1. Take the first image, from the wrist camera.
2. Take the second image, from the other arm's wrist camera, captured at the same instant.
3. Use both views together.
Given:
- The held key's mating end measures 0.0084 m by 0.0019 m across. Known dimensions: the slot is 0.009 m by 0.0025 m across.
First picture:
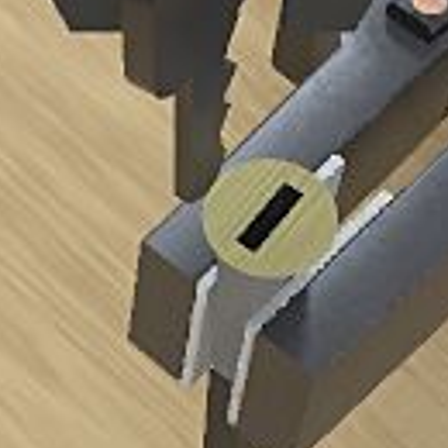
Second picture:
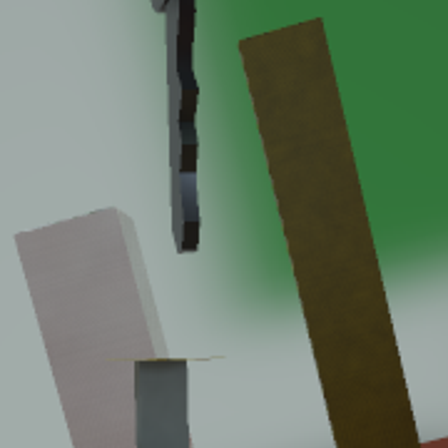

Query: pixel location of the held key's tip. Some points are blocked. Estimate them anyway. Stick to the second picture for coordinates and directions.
(187, 251)

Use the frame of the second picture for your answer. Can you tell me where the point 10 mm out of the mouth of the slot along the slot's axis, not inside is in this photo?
(157, 266)

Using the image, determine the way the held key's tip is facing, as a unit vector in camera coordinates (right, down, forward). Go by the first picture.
[-0.02, 0.59, 0.81]

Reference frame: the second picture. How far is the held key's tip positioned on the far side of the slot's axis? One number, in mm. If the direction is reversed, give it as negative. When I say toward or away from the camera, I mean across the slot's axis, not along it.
+7

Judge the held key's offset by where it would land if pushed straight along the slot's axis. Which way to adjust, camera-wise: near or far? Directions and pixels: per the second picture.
Near.

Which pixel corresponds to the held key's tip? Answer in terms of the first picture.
(203, 182)

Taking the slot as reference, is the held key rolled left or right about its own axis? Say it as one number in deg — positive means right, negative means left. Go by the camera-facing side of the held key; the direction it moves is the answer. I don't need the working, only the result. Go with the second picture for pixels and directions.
+6.3

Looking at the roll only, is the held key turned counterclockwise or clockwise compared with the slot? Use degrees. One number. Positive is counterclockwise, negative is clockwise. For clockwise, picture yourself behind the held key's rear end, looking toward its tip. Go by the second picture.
+6.3

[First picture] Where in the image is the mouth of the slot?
(270, 217)

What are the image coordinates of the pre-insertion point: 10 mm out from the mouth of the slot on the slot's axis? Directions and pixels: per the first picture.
(275, 168)

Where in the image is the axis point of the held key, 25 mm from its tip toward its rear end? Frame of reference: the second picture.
(180, 26)

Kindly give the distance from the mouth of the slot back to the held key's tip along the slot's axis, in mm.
12 mm

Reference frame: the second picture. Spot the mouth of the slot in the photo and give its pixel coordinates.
(159, 359)

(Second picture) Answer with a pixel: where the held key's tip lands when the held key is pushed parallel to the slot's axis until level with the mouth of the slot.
(189, 358)

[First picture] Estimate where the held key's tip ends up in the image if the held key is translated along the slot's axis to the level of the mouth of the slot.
(199, 242)
